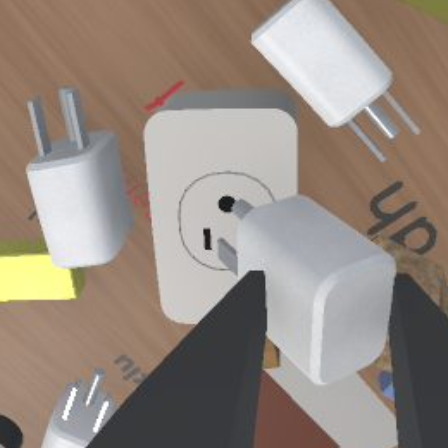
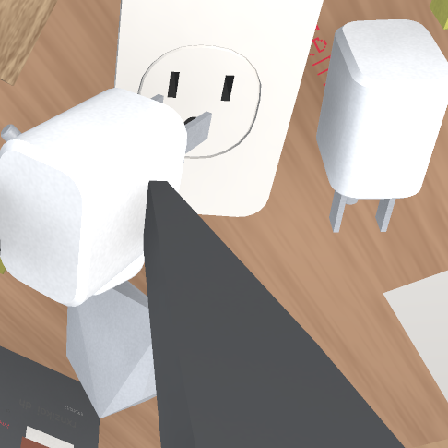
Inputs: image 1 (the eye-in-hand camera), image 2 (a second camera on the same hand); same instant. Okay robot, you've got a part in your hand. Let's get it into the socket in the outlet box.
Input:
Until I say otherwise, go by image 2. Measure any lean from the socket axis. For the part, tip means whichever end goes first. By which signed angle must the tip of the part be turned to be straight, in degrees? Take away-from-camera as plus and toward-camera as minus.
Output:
-15°
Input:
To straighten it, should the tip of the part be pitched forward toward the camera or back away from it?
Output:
The tip should be pitched forward toward the camera.
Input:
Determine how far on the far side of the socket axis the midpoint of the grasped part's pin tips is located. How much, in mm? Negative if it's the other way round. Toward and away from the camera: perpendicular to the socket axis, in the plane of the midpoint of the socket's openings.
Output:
2.1
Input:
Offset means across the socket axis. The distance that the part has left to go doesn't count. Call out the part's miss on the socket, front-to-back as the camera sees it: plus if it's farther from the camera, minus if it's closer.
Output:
+2.1 mm
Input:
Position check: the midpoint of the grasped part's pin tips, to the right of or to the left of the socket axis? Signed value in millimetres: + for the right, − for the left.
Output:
-4.5
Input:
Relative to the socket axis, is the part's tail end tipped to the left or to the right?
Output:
left
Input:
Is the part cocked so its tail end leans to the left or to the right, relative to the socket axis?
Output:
left
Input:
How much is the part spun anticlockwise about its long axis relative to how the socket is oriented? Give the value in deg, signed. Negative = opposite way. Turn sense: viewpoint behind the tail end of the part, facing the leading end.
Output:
1
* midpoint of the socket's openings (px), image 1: (228, 223)
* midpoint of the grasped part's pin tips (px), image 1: (239, 225)
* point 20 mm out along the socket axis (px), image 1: (221, 253)
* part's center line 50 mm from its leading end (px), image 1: (352, 321)
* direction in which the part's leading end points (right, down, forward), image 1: [-0.60, -0.54, 0.60]
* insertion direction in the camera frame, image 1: [-0.05, -0.54, 0.84]
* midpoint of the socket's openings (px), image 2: (197, 105)
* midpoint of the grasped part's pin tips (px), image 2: (180, 135)
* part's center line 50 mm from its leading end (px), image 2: (43, 226)
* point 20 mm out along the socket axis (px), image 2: (202, 154)
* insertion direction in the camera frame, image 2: [0.07, -0.68, 0.73]
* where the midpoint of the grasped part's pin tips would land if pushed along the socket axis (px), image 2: (179, 115)
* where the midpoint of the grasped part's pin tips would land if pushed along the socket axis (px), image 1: (241, 213)
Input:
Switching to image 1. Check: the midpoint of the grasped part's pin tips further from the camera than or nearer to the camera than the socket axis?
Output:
nearer
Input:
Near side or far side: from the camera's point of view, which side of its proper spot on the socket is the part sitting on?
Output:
Near side
